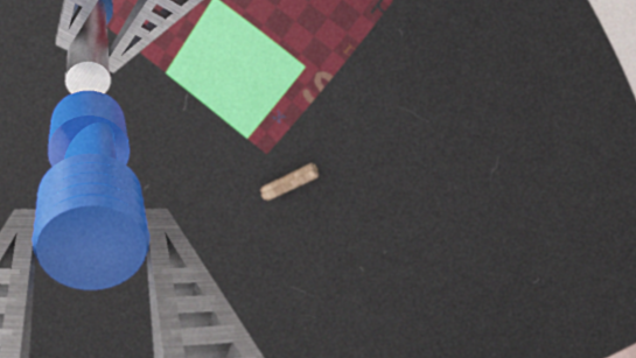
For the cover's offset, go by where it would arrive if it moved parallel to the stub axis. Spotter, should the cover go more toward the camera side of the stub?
No
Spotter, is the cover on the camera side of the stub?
Yes
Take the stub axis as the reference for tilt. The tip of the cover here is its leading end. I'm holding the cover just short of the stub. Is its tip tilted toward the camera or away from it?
Away from the camera.
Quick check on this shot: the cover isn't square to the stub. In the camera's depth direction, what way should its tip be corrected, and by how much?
Toward the camera, 11.6°
